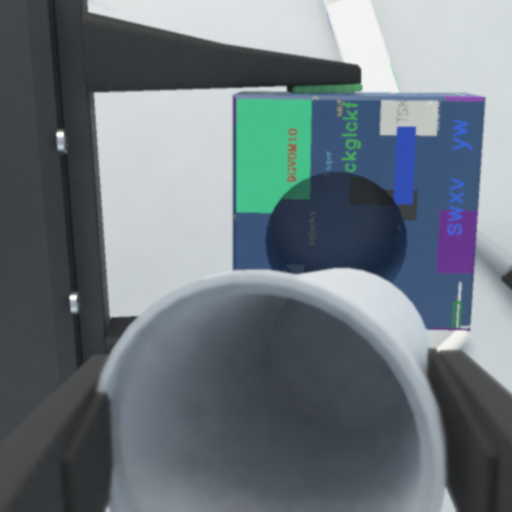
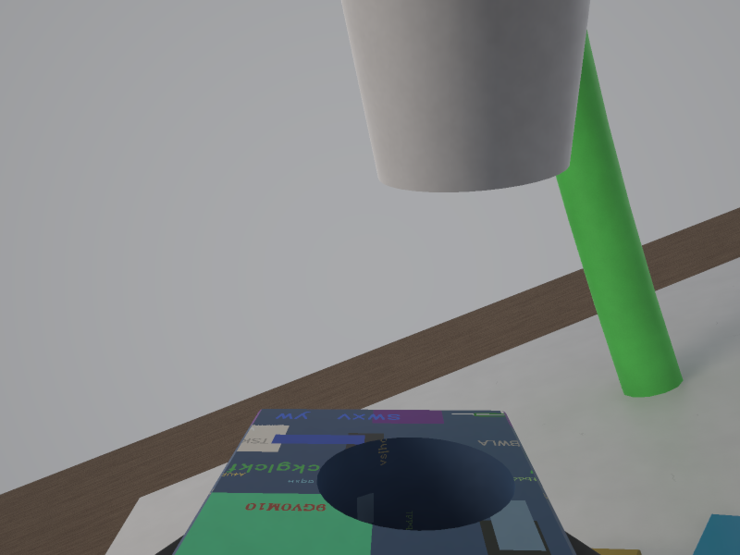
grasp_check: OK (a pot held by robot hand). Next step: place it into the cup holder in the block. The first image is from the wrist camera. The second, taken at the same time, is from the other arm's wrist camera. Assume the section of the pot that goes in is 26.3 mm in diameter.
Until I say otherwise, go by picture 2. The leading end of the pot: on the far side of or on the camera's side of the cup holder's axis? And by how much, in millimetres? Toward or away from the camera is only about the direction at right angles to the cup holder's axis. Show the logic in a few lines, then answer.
Picture 2: tip at [471, 168], cup holder at [414, 476]
Picture 1: tip at [345, 351], cup holder at [335, 242]
Let g be the gap along the axis, d the offset away from picture 2's camera, and s the offset to the right in picture 2
s ≈ 7.7 mm
In picture 2 it looks 41.4 mm out along the axis: 0.9 g + 0.44 d - 0.02 s = 41.4
In picture 1 it looks -0.4 mm across the axis (right is positive): 0.98 d - 0.21 s = -0.4
Solving: g = 45.6 mm, d = 1.2 mm
Final answer: far side, 1.2 mm
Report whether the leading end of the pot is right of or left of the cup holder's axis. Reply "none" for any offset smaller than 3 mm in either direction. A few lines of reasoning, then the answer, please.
Tip at [471, 168], cup holder at [414, 476]
Gap along the axis ≈ 45.7 mm
Pushed straight in, it lands at [466, 475]
Its miss has a component of 51.2 px right
Scale that way ≈ 6.68 px/mm
Offset = 51.2 / 6.68 = 7.7 mm
Final answer: right
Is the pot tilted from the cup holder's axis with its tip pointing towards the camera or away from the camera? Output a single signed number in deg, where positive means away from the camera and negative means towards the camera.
14
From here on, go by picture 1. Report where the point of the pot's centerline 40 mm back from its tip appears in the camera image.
[273, 434]
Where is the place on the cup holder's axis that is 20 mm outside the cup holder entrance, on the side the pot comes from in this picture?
[338, 264]
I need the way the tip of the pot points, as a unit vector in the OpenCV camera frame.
[0.30, -0.12, 0.95]
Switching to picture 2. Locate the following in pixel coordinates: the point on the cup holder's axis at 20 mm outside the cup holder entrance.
[415, 347]
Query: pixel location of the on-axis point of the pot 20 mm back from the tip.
[464, 13]
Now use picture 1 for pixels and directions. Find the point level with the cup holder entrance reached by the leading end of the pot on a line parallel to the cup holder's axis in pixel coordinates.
[337, 278]
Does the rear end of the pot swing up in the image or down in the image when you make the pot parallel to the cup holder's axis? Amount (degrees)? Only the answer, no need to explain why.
down, 5°
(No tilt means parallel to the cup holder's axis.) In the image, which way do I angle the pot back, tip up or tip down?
Tip up
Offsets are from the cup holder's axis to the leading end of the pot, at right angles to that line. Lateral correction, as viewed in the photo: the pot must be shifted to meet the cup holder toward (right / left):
Left
